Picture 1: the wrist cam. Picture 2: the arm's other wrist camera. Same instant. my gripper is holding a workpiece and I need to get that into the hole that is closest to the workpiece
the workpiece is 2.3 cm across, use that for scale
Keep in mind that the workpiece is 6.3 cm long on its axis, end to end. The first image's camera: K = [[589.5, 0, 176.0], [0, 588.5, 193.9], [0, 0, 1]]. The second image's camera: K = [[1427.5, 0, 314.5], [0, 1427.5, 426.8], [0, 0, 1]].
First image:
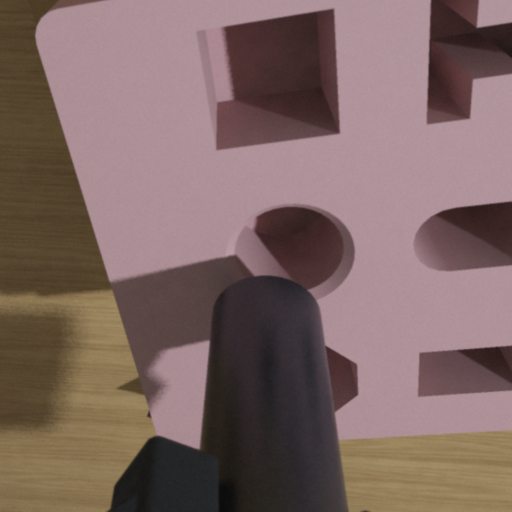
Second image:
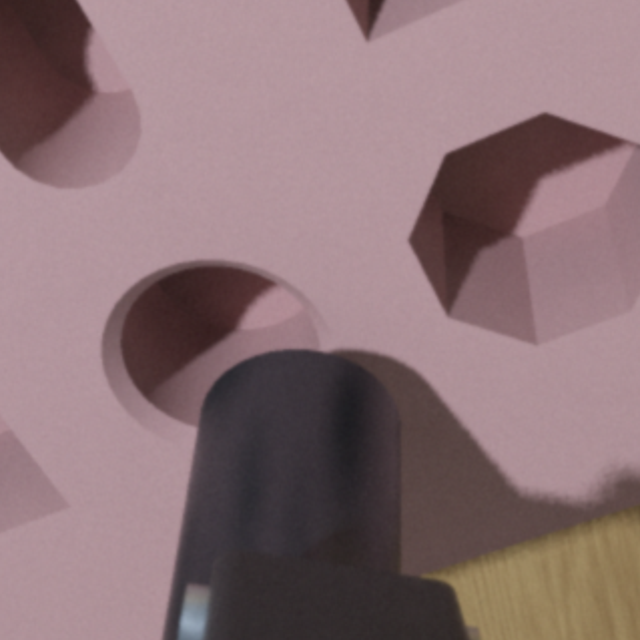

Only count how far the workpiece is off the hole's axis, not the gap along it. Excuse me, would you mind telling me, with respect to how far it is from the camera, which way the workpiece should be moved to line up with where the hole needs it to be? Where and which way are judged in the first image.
Nearer the camera

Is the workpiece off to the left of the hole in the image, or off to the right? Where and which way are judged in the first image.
It's off to the left.

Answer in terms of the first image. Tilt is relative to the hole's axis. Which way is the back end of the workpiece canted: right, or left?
It's canted left.

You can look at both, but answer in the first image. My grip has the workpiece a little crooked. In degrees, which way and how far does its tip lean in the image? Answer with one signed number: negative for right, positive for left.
-3°
